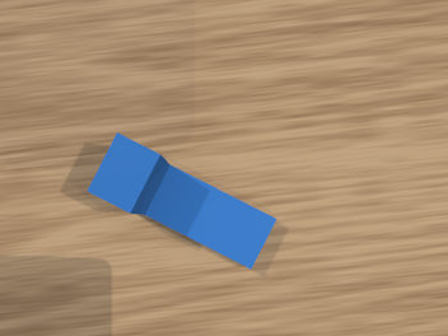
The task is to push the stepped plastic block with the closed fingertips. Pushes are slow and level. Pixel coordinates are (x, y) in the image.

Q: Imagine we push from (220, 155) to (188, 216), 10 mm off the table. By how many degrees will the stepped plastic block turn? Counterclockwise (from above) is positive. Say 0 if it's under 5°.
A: -34
